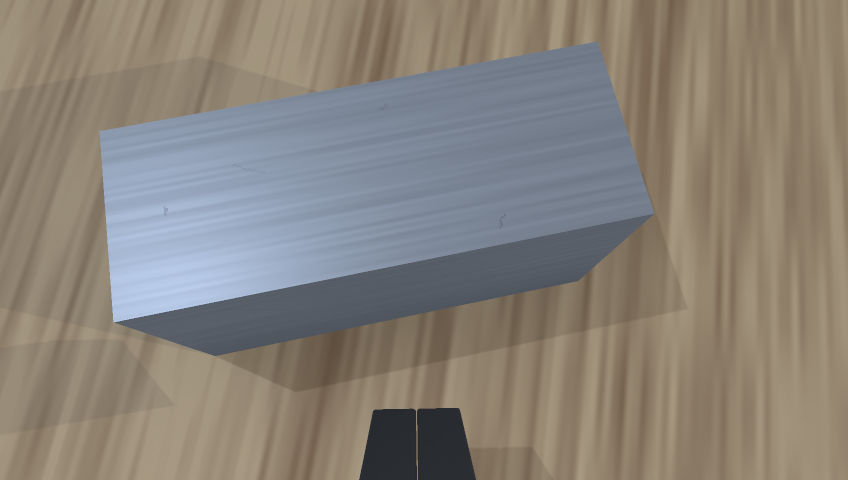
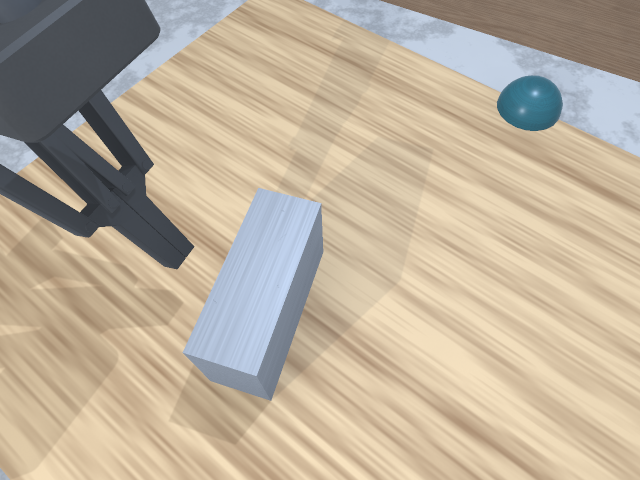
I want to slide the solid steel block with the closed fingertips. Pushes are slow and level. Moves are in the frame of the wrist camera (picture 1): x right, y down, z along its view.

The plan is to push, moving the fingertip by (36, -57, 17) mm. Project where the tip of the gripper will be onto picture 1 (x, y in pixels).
(588, 150)

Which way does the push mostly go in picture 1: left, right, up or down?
up

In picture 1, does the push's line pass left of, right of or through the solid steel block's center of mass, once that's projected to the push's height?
Right of it

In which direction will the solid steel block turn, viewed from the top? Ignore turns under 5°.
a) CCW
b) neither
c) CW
a

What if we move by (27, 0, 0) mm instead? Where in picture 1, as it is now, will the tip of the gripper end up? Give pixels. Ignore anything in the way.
(563, 443)

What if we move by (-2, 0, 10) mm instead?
(408, 427)
